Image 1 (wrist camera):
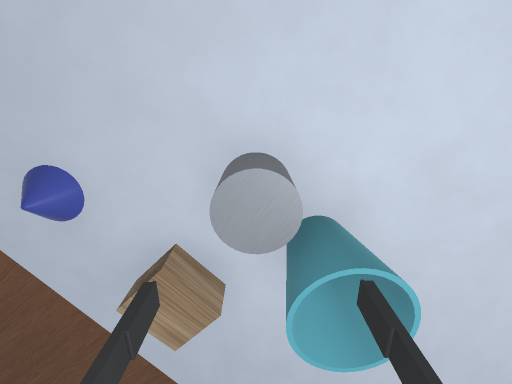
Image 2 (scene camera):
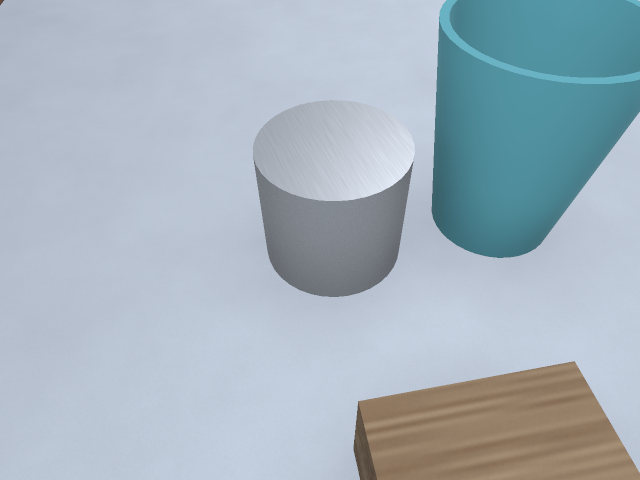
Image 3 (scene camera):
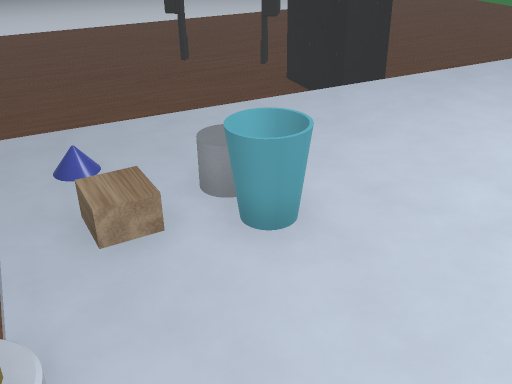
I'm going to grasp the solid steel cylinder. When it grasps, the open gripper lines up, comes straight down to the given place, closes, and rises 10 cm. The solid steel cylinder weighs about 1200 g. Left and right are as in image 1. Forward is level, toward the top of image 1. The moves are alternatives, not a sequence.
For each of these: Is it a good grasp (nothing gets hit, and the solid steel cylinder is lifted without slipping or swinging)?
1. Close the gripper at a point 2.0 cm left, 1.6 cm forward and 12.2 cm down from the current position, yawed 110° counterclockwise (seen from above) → No
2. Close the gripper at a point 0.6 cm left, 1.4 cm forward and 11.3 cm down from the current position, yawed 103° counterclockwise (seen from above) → No
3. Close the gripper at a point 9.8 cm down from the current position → Yes
